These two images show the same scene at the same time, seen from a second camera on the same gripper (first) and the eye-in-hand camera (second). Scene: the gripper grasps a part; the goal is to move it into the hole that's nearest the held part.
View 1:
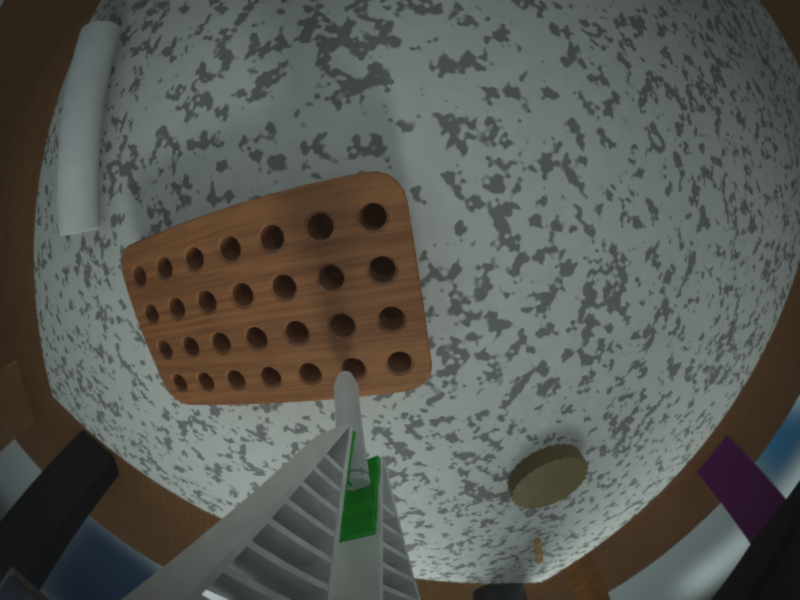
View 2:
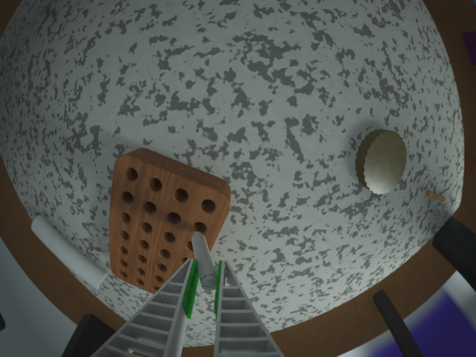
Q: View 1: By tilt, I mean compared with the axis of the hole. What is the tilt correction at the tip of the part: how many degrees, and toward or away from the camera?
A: 11° away from the camera
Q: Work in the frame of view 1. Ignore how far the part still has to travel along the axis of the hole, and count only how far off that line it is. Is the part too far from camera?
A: Yes
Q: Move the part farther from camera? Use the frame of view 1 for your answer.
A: No
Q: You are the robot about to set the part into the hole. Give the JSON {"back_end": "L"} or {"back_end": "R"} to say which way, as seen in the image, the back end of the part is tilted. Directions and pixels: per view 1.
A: {"back_end": "R"}
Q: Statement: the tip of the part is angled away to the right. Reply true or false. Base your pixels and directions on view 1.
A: false
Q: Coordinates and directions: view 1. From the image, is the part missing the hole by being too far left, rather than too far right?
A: Yes
